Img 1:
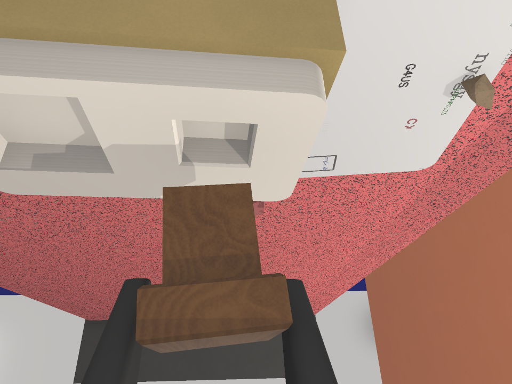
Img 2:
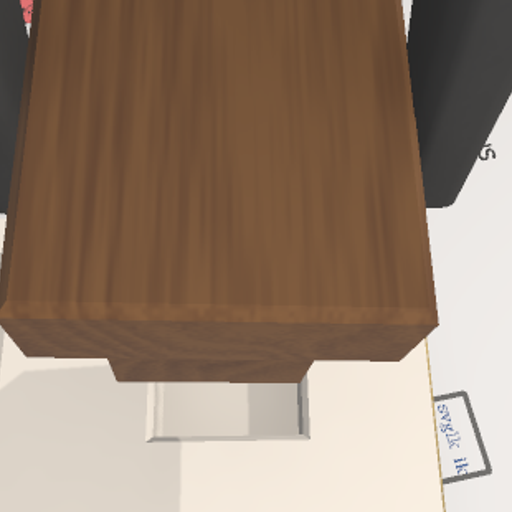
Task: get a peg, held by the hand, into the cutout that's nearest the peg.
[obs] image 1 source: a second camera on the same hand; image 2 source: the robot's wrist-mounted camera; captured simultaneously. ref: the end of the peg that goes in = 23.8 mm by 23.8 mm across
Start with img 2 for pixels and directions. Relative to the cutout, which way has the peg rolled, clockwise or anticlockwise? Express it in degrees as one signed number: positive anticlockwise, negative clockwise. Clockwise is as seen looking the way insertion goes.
0
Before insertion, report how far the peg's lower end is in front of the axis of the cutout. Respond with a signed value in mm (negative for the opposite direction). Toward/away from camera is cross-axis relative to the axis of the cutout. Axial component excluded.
-3
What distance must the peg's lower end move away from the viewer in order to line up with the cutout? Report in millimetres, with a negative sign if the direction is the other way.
-3
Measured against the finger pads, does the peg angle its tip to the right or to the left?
Left
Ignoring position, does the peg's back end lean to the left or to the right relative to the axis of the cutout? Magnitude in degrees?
Right, 5°
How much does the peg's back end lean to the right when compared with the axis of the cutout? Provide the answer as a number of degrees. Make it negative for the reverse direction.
+5
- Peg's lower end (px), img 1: [207, 203]
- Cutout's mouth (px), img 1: [215, 146]
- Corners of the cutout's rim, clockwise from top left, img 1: [175, 121], [254, 125], [247, 166], [181, 164]
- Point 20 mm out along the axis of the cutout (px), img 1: [213, 199]
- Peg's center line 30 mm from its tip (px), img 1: [214, 305]
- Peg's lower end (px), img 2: [210, 297]
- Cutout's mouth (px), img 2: [227, 361]
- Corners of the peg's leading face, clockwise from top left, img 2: [126, 216], [293, 221], [299, 383], [116, 381]
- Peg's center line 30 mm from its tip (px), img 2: [219, 182]
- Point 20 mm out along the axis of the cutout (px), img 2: [221, 321]
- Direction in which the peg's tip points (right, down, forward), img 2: [-0.09, 0.34, 0.94]
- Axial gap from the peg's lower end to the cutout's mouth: 23 mm
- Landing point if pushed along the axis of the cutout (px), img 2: [219, 347]
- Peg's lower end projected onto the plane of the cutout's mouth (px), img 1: [210, 141]
